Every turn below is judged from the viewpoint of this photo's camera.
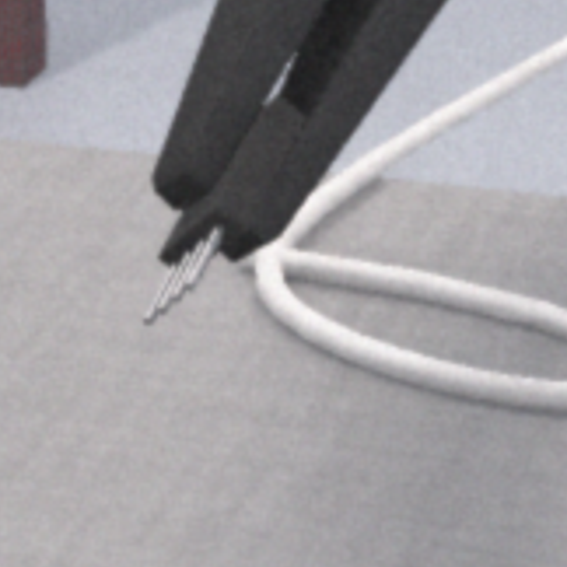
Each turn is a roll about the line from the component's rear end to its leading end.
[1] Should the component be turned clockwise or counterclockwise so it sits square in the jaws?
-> Clockwise

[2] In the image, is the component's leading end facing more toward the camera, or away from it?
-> Toward

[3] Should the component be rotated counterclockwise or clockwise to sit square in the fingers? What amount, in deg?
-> Clockwise, 8°
